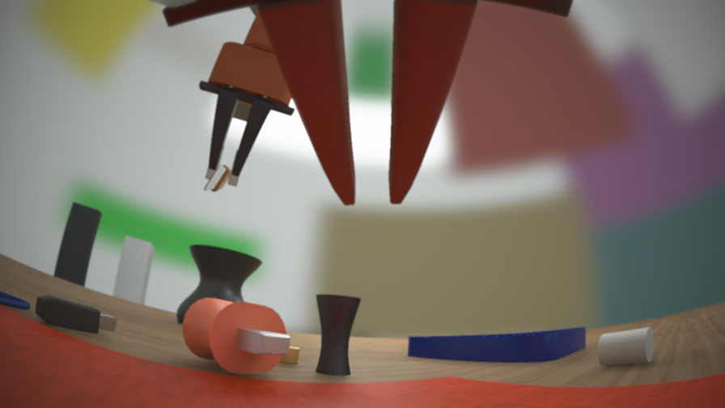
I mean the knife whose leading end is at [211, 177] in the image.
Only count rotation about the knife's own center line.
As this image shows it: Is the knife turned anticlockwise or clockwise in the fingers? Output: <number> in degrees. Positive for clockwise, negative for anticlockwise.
20
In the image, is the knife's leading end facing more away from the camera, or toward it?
Toward
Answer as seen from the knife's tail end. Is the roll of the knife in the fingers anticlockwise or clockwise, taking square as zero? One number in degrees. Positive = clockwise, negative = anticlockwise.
-20
